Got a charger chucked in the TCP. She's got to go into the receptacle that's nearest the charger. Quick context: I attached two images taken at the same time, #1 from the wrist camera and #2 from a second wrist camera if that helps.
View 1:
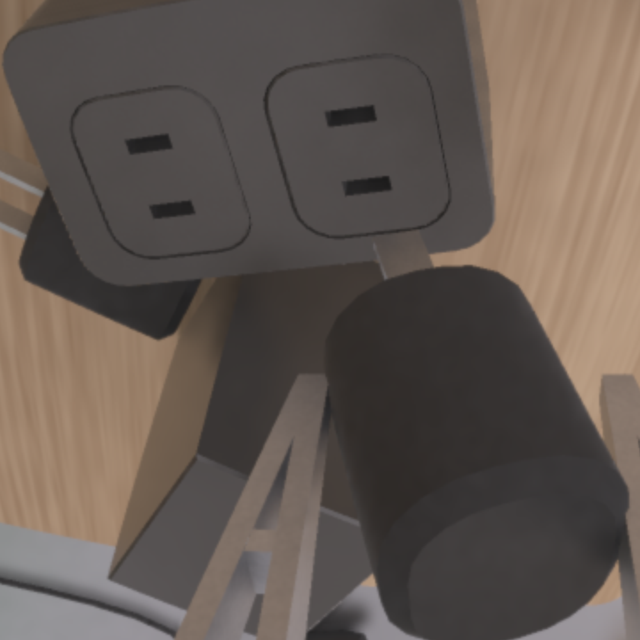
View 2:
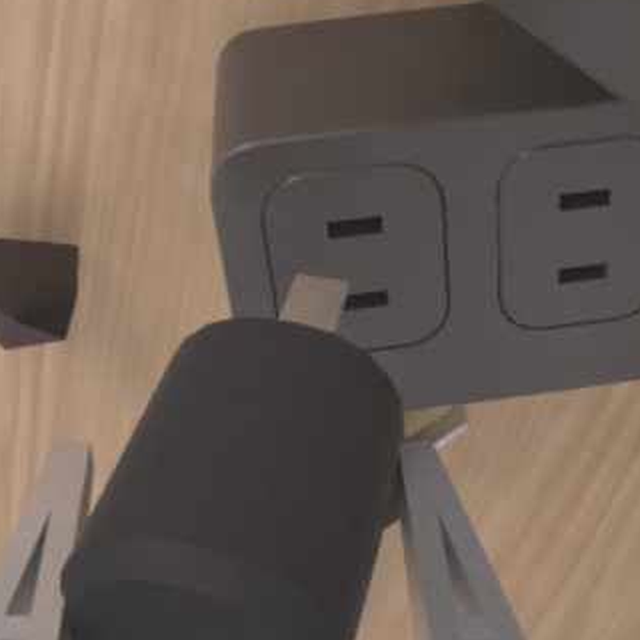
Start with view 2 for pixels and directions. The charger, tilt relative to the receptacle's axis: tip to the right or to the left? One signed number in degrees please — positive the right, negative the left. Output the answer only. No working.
15.7
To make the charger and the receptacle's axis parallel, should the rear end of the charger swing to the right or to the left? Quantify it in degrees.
right, 15.7°
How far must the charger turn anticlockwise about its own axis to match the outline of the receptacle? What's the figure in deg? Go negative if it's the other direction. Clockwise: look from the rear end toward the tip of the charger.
8.1
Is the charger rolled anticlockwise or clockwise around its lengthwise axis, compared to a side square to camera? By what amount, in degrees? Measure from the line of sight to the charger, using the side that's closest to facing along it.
anticlockwise, 13.5°
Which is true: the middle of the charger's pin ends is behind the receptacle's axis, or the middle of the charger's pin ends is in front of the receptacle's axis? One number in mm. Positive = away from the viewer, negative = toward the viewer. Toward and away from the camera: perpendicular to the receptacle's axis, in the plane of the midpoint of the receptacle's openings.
-7.2
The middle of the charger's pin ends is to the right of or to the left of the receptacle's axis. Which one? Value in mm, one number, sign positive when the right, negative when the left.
-5.8
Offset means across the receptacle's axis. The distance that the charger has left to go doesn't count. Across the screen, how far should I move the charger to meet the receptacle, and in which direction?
5.8 mm to the right
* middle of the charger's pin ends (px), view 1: [397, 273]
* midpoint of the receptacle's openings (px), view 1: [358, 151]
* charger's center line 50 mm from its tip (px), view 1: [506, 559]
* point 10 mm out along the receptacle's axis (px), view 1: [352, 188]
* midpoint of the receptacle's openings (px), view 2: [359, 265]
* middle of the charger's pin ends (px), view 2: [321, 322]
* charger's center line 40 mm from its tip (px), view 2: [229, 569]
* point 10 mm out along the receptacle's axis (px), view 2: [365, 306]
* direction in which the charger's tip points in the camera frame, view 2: [0.27, -0.53, 0.80]
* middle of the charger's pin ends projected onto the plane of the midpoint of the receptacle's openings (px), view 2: [312, 228]
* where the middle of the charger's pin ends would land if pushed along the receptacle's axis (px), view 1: [404, 185]
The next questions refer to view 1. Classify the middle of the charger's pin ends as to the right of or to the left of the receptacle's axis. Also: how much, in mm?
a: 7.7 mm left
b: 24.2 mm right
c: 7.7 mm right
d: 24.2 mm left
c
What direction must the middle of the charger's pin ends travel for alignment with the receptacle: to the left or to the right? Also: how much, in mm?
left, 7.7 mm
